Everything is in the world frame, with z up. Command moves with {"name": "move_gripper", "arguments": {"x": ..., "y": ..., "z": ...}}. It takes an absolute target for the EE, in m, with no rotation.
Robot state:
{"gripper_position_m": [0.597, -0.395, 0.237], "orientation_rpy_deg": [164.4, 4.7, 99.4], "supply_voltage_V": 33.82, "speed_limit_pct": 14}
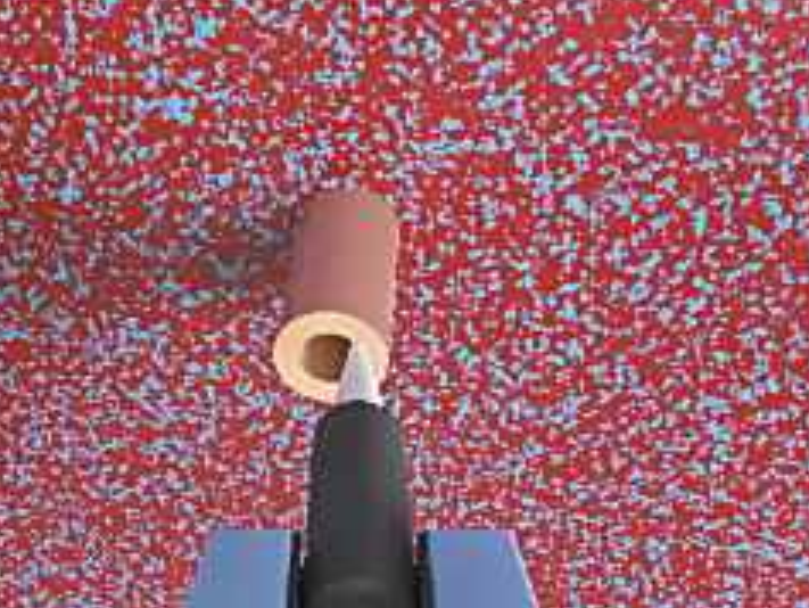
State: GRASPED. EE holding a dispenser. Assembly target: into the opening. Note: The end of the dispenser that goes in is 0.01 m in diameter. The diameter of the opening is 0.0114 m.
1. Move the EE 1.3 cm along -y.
{"name": "move_gripper", "arguments": {"x": 0.597, "y": -0.408, "z": 0.237}}

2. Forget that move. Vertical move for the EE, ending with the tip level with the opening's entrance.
{"name": "move_gripper", "arguments": {"x": 0.597, "y": -0.395, "z": 0.235}}

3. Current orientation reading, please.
[164.4, 4.7, 99.4]
